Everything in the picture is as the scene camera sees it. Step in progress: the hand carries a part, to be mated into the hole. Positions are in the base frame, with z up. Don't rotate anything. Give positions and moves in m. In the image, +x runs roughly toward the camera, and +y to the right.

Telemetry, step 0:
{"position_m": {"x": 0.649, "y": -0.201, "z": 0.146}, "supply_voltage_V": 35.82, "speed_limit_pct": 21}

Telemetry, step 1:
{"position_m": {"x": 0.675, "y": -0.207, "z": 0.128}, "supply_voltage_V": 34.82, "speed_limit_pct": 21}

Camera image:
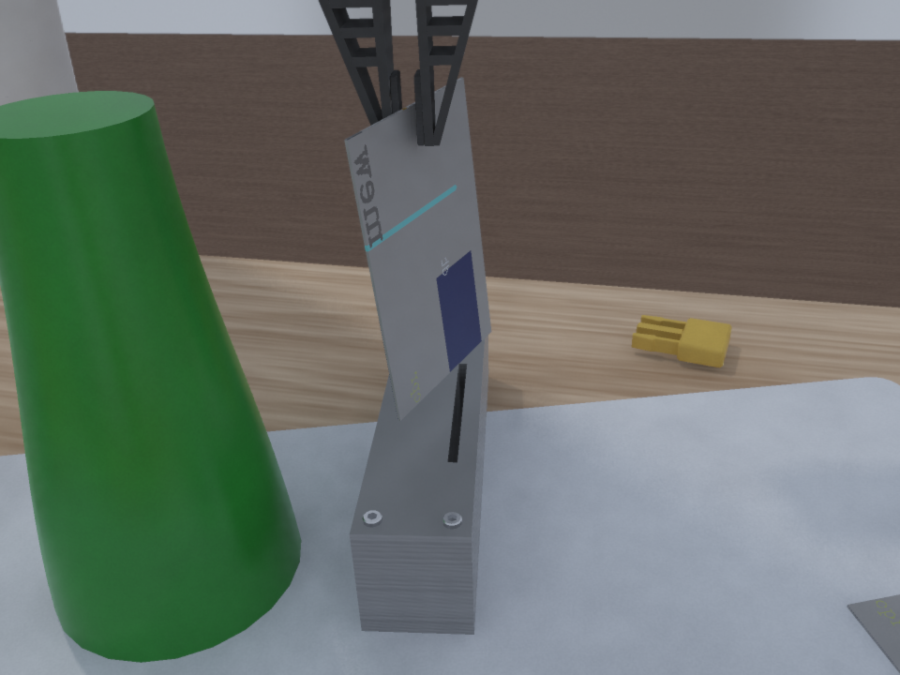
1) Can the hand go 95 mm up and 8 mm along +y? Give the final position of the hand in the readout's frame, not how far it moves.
{"x": 0.675, "y": -0.199, "z": 0.223}
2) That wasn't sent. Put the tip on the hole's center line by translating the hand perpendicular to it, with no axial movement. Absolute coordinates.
{"x": 0.674, "y": -0.204, "z": 0.128}
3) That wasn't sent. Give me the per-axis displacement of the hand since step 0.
{"x": 0.026, "y": -0.006, "z": -0.018}
